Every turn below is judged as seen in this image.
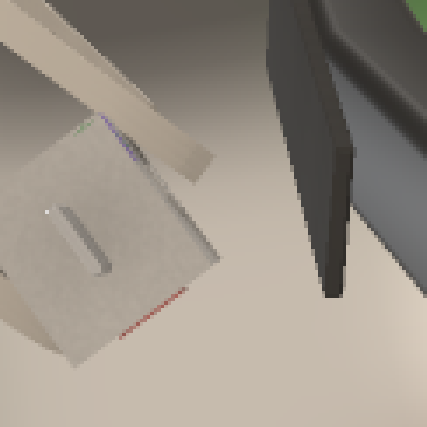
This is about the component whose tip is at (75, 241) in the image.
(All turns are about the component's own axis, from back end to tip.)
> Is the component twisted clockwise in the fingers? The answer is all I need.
yes

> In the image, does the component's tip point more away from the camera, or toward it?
toward
